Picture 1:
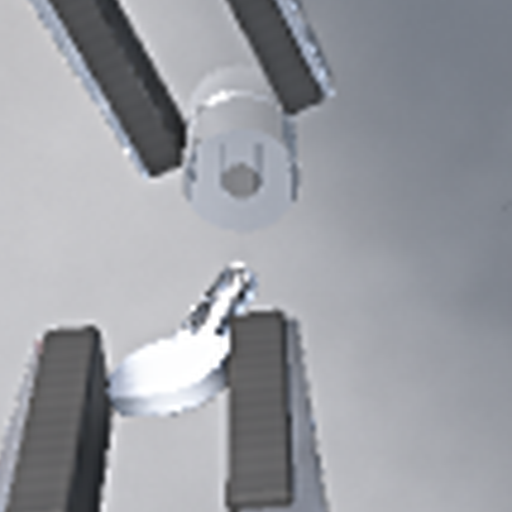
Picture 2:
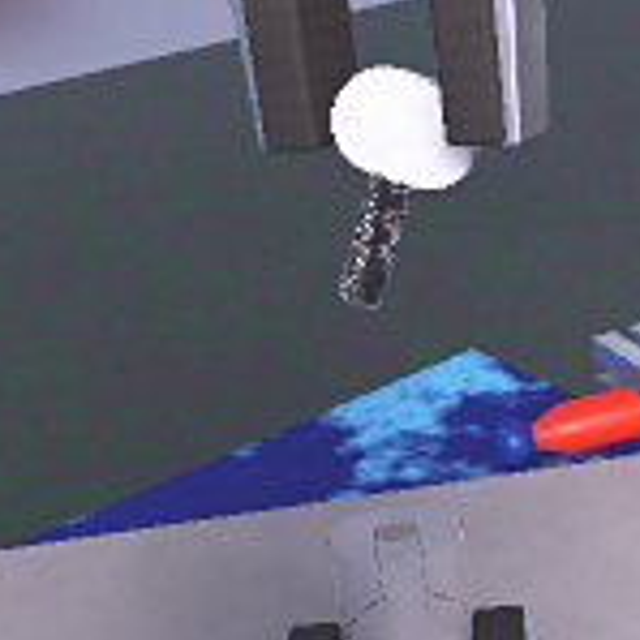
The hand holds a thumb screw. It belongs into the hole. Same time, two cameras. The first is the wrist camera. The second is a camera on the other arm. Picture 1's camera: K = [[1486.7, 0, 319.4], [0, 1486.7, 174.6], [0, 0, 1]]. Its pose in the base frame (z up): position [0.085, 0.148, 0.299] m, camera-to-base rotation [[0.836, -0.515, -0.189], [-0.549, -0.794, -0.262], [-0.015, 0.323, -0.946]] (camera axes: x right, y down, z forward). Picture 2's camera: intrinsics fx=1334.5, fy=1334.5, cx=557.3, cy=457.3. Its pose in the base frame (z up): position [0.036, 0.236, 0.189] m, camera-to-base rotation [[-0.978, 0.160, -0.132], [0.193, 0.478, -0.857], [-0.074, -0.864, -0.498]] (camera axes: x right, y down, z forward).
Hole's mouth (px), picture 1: (241, 181)
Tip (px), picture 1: (240, 281)
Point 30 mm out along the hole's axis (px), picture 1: (241, 294)
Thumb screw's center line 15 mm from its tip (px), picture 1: (188, 351)
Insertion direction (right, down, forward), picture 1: [-0.05, -0.45, 0.89]
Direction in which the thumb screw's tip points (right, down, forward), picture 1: [0.35, -0.48, 0.81]
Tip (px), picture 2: (360, 298)
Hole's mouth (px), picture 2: (396, 531)
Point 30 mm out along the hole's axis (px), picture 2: (364, 286)
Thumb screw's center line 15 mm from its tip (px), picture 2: (395, 171)
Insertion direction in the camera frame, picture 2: [0.08, 0.93, 0.36]
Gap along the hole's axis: 29.0 mm
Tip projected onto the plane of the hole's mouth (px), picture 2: (391, 535)
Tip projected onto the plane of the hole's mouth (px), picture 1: (240, 173)
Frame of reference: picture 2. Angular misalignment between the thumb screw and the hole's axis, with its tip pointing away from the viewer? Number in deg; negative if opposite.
10
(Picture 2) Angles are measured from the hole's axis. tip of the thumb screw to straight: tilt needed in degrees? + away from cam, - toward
-10°
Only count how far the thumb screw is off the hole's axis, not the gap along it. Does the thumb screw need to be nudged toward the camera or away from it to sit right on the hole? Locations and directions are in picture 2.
Away from it
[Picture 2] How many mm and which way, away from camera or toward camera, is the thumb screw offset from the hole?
1.1 mm toward the camera.
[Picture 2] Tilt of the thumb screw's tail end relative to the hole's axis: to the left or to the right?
Right
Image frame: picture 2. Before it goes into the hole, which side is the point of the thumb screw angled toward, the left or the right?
It's angled toward the left.
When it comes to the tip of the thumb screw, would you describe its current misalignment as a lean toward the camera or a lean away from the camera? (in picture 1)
Toward
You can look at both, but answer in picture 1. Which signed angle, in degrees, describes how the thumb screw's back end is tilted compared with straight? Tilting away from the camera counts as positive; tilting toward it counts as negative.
+4°
